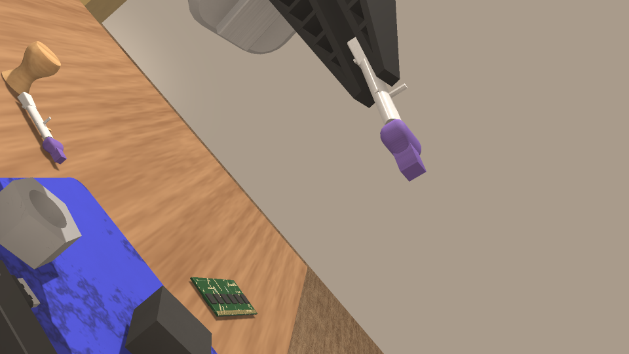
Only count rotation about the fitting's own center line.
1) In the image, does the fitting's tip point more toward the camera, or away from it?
Toward
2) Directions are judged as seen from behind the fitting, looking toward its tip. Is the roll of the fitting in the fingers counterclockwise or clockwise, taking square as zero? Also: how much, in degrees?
15.2° counterclockwise
